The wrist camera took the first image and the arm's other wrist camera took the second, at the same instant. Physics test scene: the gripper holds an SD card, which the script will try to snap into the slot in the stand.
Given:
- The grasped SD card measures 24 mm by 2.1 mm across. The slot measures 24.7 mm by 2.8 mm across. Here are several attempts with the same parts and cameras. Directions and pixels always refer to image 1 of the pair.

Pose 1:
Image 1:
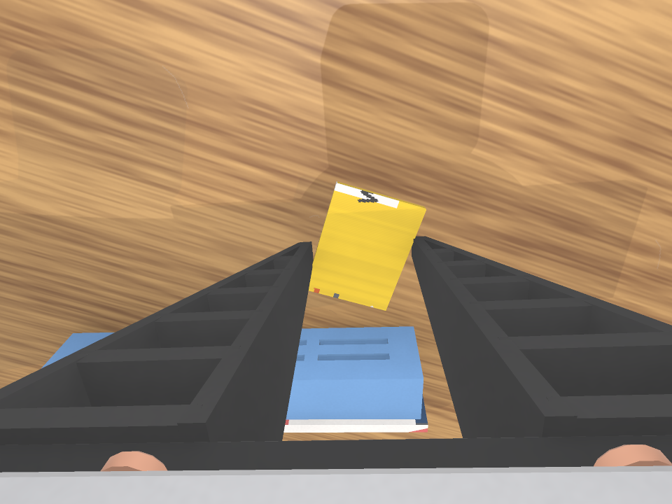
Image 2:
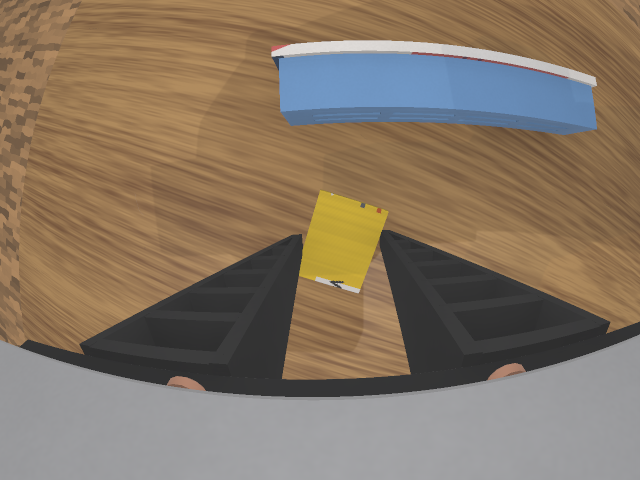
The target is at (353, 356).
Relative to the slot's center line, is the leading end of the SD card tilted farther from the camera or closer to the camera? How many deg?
6 degrees closer

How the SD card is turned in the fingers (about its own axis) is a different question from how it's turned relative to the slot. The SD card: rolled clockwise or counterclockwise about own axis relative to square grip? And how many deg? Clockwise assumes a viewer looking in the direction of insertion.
1 degree counterclockwise

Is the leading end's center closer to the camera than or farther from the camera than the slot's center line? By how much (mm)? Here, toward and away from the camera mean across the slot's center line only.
7.7 mm closer
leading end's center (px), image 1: (345, 298)

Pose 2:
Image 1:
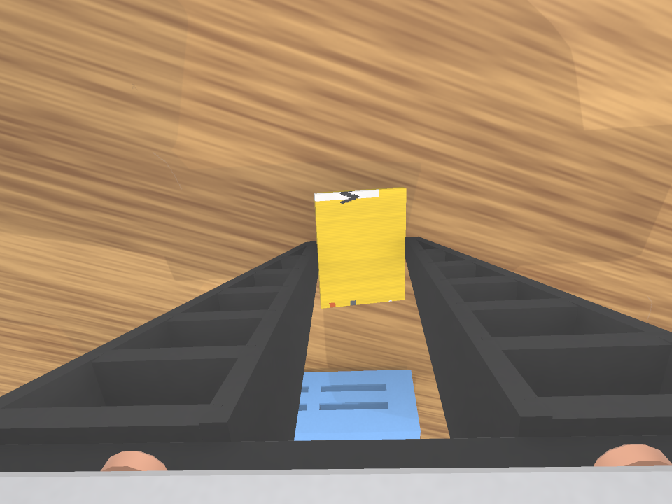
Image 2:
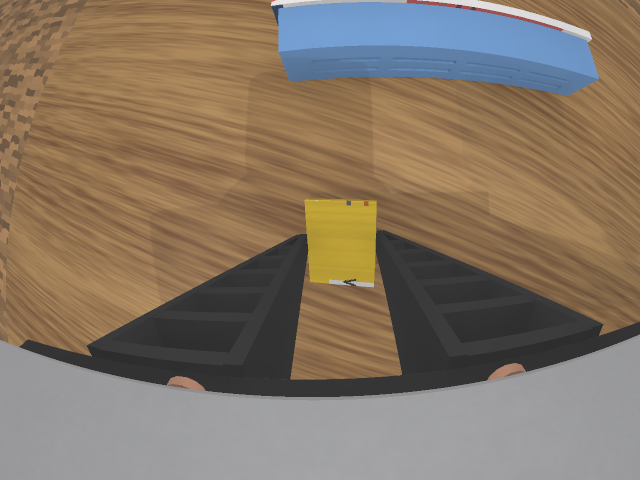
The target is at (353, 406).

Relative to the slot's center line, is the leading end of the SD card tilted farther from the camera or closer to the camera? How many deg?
19 degrees closer

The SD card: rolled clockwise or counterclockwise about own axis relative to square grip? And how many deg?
12 degrees counterclockwise

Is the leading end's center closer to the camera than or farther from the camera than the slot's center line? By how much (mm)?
0.3 mm farther
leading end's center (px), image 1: (362, 303)

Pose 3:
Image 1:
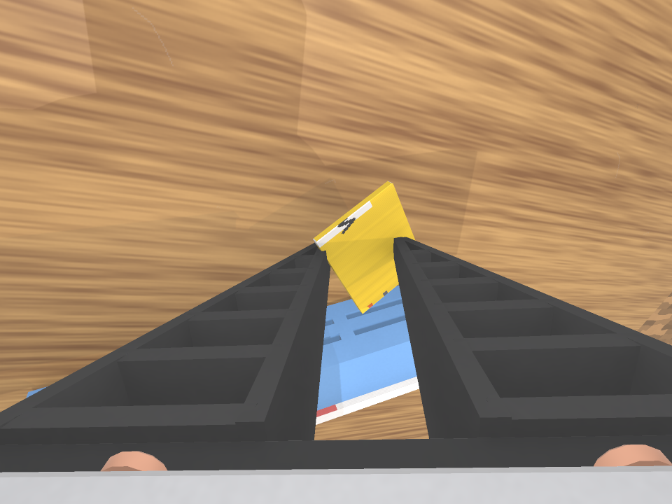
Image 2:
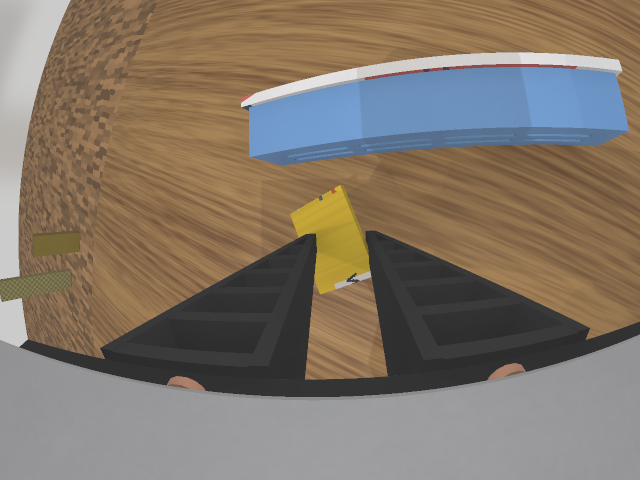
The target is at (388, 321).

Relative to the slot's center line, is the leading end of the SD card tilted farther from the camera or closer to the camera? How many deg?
11 degrees farther

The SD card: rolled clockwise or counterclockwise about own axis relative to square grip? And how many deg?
33 degrees counterclockwise

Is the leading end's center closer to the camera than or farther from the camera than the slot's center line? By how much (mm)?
2.5 mm closer
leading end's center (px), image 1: (391, 286)

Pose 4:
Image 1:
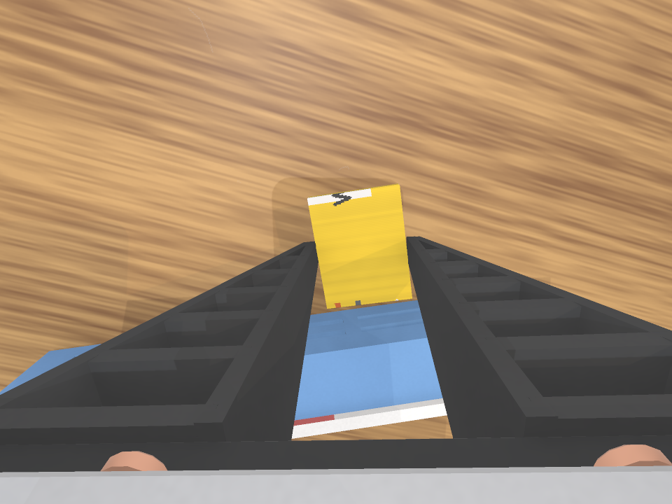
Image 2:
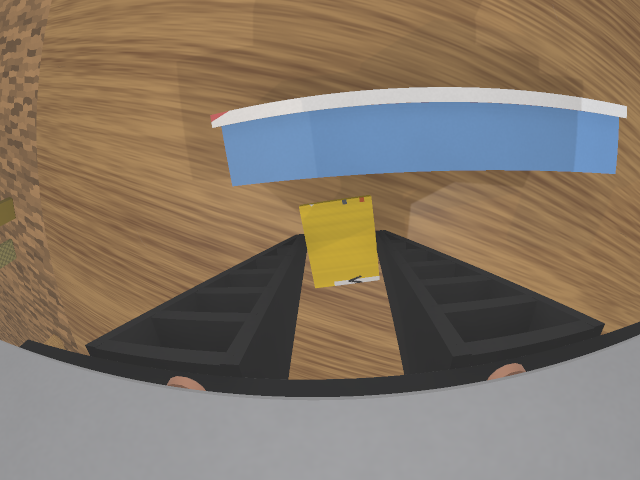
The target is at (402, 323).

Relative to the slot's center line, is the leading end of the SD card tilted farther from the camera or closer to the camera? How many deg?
1 degree farther

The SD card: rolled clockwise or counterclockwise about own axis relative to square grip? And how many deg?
0 degrees

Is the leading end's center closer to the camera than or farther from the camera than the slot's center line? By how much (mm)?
4.3 mm closer
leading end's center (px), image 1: (369, 302)

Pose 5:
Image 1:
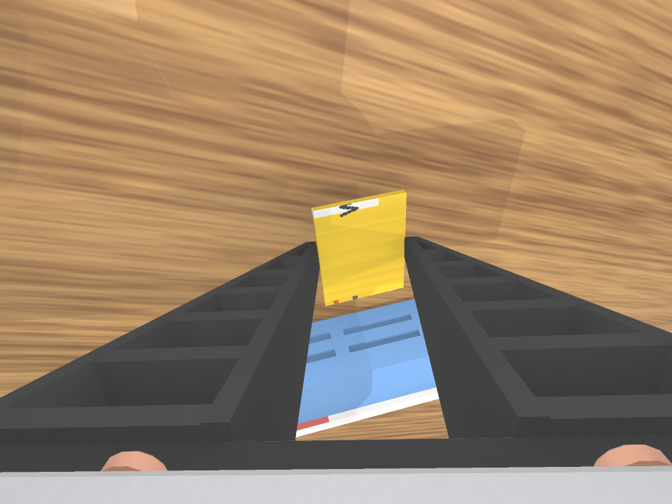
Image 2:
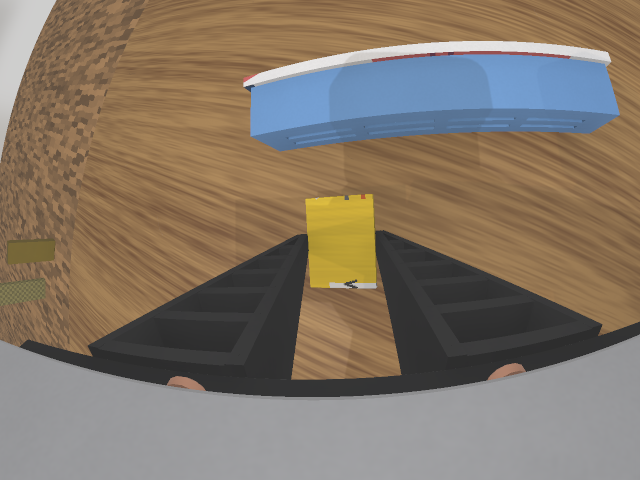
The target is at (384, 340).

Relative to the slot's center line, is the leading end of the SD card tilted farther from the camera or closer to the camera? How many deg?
2 degrees closer

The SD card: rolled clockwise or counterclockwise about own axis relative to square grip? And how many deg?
16 degrees counterclockwise

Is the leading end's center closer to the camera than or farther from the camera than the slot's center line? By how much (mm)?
1.7 mm closer
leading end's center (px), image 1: (364, 294)
